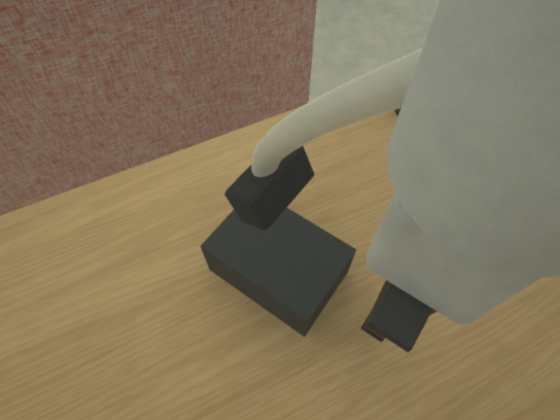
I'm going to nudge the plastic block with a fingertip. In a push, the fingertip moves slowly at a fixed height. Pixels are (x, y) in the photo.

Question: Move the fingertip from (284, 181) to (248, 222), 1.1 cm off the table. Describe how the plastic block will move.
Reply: It slides, and turns counterclockwise by about 20° (seen from above).
